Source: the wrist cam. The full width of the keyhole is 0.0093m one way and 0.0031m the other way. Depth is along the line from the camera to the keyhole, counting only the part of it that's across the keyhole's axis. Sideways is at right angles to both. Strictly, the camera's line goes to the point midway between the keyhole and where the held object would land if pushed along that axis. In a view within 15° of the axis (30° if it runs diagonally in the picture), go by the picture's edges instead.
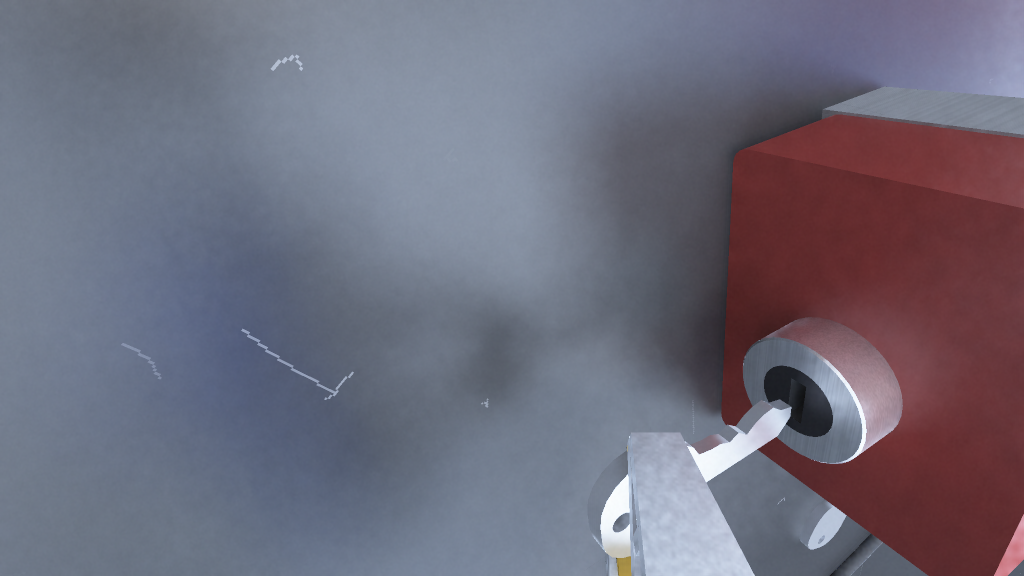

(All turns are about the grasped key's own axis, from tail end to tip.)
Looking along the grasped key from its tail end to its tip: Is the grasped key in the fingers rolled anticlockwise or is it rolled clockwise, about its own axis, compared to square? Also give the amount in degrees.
18 degrees anticlockwise
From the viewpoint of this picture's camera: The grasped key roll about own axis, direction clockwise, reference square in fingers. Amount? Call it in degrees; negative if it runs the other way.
-18
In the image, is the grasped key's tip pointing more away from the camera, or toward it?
Away
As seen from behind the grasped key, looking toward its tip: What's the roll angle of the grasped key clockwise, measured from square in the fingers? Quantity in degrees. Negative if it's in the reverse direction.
-18
